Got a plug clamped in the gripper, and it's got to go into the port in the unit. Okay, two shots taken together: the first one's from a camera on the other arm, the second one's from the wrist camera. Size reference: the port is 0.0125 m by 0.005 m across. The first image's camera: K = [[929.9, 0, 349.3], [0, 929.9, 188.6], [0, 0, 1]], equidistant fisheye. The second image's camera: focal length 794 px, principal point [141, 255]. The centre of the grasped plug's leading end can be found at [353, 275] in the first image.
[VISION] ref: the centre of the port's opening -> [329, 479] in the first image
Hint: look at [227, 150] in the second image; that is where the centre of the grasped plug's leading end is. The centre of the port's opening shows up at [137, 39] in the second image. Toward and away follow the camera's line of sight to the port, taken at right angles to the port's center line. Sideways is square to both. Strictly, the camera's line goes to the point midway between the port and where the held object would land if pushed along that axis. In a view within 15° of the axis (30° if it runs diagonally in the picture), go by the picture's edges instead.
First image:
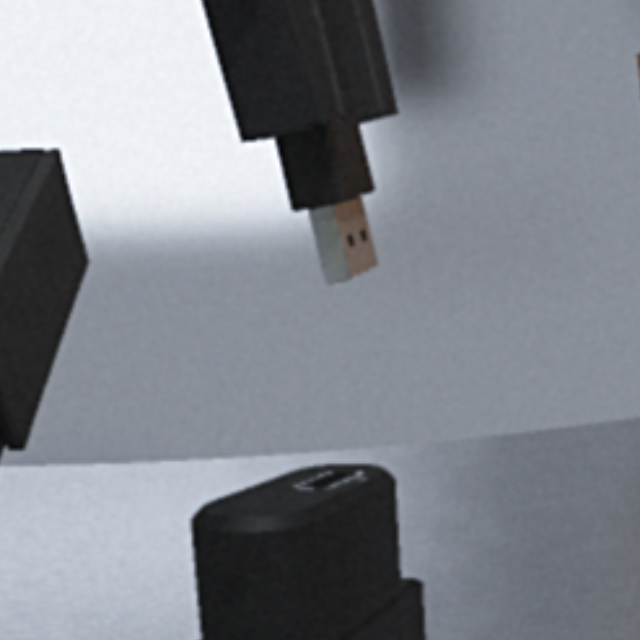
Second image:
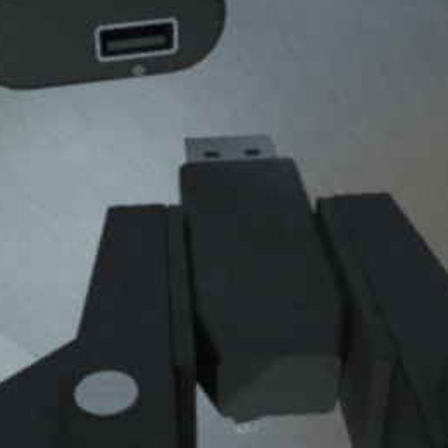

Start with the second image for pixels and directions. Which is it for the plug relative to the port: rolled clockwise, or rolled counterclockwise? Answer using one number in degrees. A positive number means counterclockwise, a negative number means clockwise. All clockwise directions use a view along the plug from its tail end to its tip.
1

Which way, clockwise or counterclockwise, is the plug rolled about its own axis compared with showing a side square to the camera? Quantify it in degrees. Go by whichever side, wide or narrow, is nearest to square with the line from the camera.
Clockwise, 11°

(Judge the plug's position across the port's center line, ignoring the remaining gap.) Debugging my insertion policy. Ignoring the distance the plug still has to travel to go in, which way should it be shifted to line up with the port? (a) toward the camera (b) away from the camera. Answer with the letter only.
a

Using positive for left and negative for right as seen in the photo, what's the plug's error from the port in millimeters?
-5.0 mm

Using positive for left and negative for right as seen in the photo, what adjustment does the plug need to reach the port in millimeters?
+5.0 mm

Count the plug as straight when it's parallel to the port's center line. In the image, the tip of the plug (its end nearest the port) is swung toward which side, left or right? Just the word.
right

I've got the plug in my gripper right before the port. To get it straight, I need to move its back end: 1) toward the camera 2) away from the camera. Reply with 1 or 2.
2
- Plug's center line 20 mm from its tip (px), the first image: [323, 153]
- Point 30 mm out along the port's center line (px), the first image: [318, 288]
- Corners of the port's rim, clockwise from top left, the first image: [296, 487], [333, 471], [361, 472], [326, 488]
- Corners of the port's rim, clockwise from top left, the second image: [98, 29], [174, 21], [174, 49], [100, 58]
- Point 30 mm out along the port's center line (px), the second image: [177, 131]
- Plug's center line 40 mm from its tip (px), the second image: [266, 331]
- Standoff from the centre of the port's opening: 31.8 mm
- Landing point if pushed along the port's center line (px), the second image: [176, 51]
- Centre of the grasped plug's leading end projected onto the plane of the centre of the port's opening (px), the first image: [365, 472]

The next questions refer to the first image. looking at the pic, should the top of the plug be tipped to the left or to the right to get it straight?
right
